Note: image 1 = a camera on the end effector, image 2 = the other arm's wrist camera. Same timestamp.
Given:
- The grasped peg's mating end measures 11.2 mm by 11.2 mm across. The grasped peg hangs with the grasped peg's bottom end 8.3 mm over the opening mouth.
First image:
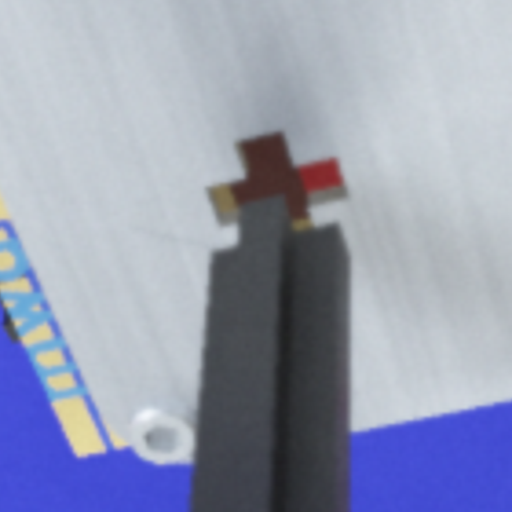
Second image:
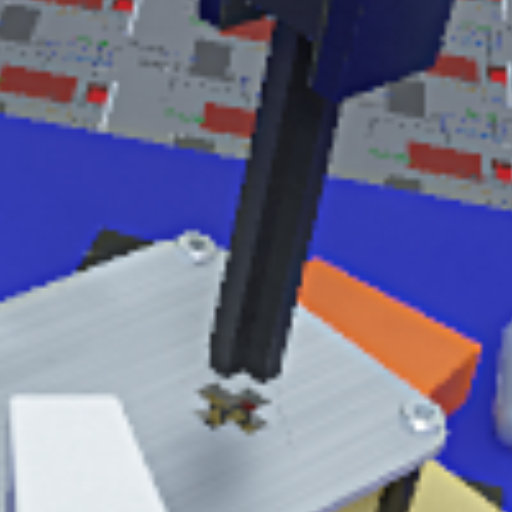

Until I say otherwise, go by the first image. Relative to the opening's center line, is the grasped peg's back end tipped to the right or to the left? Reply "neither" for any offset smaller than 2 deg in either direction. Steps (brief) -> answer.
Tip at [280, 253]
30 mm back along its center line: [270, 494]
If it were straight, that would be at [270, 494]
The difference has a component of 0.0 px to the left
At about 13.71 px/mm, that's 0.0 / 13.71 = 0.0 mm
Its back end leans asin(0.0 / 30) = 0° that way
Answer: neither
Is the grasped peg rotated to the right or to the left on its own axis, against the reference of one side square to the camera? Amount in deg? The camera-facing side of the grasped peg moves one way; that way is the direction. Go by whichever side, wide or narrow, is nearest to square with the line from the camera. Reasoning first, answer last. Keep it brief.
Across its tip, its midline runs from [217, 268] to [344, 238]
Square to the camera, that would run from [214, 251] to [347, 256]
So it's rolled about 19° to the left
Answer: Left, 19 deg
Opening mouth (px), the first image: [277, 192]
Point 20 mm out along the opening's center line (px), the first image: [270, 334]
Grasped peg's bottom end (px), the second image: [243, 360]
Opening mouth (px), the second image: [232, 408]
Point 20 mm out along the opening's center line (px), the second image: [256, 298]
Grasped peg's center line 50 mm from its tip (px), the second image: [308, 60]
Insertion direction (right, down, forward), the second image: [-0.10, 0.85, 0.52]
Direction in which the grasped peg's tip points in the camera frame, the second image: [-0.10, 0.85, 0.52]
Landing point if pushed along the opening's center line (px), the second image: [233, 405]
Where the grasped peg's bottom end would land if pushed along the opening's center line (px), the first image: [282, 197]
